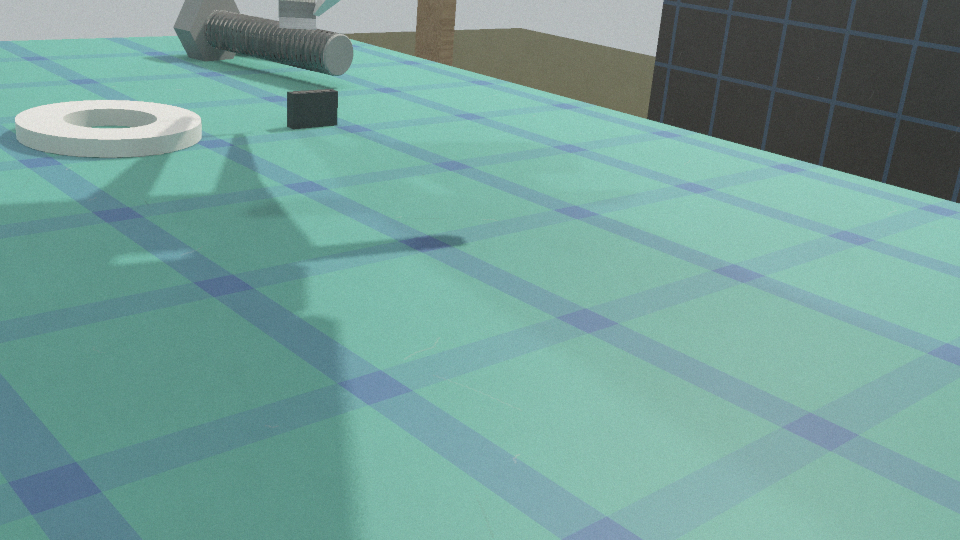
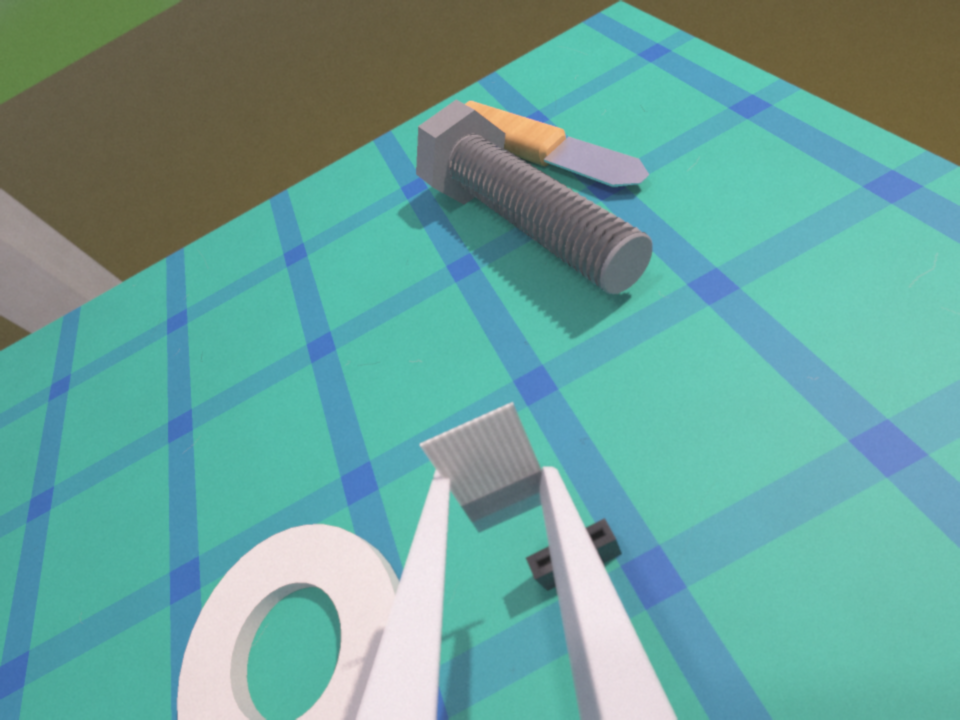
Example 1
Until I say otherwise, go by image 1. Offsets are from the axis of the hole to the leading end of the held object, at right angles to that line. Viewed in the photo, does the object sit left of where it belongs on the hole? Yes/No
Yes
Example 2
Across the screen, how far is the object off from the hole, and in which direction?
6.0 mm to the left
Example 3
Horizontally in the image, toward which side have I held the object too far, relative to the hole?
The left.
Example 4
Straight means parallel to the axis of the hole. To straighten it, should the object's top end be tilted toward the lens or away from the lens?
Toward the lens, 11 degrees.
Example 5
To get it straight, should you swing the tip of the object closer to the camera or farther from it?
farther
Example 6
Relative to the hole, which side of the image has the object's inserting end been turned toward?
Right
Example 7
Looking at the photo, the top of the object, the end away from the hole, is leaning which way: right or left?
left
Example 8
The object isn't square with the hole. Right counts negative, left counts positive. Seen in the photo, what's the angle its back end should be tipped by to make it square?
-2°
